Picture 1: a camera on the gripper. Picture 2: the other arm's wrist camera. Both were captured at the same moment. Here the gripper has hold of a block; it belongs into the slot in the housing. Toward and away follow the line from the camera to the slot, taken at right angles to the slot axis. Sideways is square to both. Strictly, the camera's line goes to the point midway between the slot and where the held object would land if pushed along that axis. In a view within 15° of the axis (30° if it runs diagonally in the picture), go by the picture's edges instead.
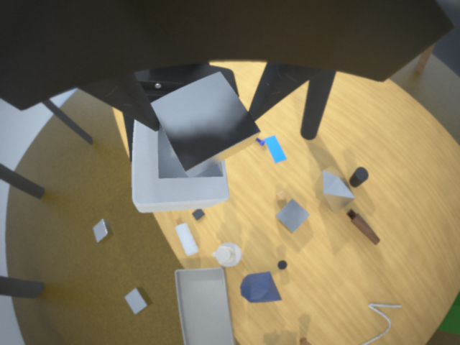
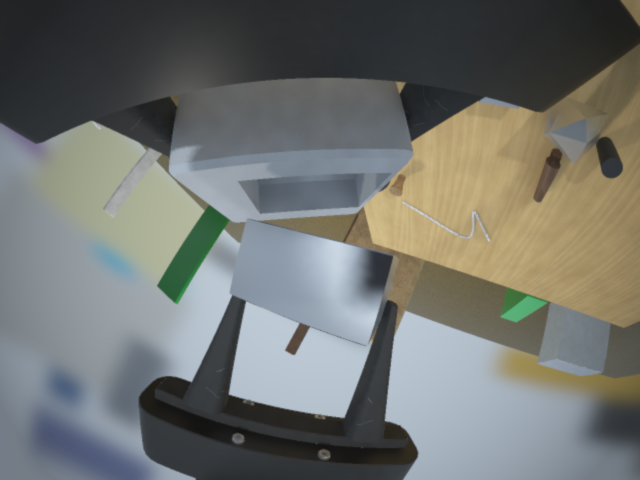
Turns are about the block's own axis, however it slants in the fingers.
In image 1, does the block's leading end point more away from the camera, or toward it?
away
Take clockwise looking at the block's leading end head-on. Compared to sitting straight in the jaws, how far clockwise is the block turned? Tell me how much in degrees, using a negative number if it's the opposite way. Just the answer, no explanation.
24
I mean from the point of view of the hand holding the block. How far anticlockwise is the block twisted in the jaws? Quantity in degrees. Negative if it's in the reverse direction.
24
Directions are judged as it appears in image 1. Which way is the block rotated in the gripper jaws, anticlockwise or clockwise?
anticlockwise
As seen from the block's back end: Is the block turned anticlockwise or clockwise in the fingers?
anticlockwise
